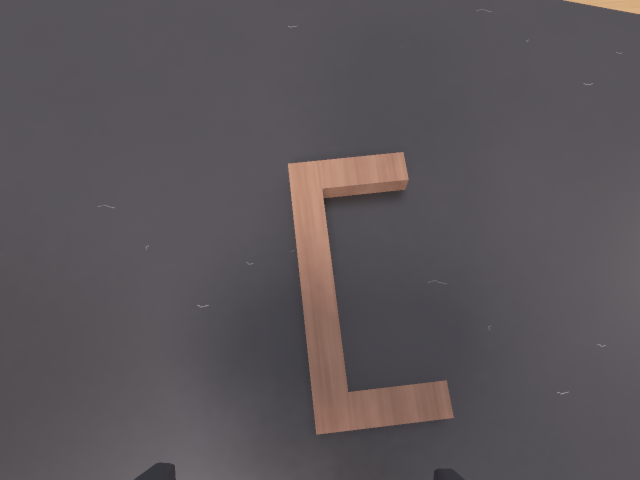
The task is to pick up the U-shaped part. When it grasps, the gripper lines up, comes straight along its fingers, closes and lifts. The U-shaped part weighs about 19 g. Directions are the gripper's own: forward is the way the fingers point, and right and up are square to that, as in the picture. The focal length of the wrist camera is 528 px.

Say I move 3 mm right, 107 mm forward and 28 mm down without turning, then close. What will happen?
A finger hits the U-shaped part on the way in.
